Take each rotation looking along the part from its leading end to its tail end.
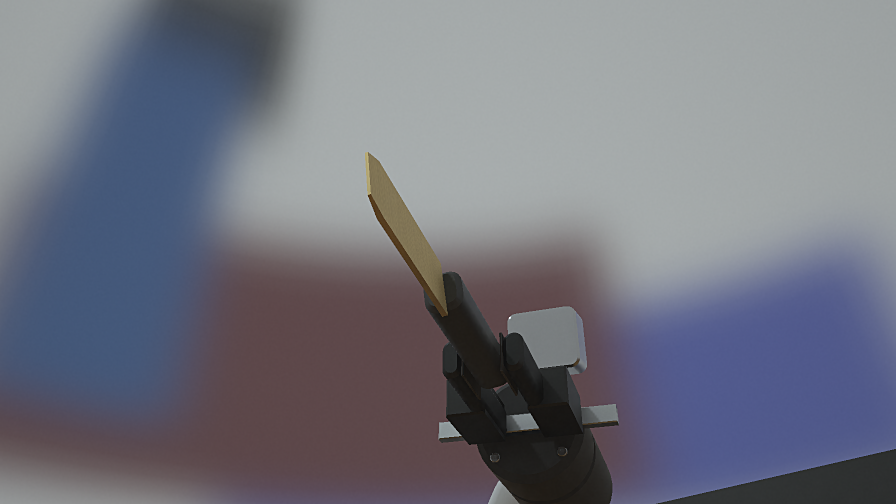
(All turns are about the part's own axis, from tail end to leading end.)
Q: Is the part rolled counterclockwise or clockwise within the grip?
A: Counterclockwise
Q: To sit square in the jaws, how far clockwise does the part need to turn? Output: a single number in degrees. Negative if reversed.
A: +8
